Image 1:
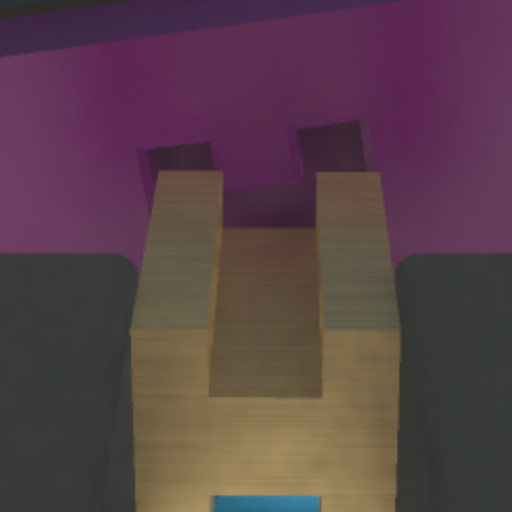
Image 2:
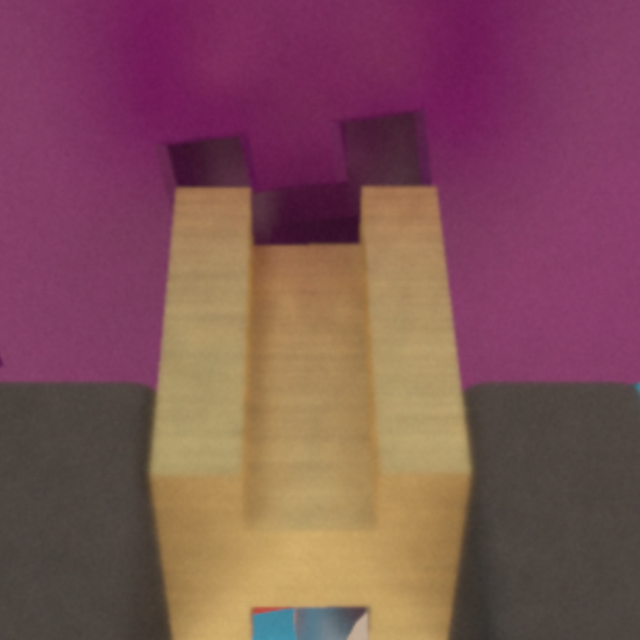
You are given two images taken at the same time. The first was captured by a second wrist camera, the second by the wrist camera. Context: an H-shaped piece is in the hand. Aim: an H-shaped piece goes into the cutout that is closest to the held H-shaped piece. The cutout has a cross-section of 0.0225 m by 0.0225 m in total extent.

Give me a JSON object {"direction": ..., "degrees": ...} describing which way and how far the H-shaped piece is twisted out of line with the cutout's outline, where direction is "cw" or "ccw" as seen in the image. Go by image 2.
{"direction": "cw", "degrees": 8}
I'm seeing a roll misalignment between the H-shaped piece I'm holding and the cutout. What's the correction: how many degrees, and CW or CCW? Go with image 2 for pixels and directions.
8° CCW
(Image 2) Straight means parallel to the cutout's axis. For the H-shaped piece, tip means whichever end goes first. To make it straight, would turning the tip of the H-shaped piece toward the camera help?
No
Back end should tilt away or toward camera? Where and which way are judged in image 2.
toward
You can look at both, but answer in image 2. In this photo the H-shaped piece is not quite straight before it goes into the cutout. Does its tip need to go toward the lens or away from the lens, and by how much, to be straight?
Away from the lens, 2°
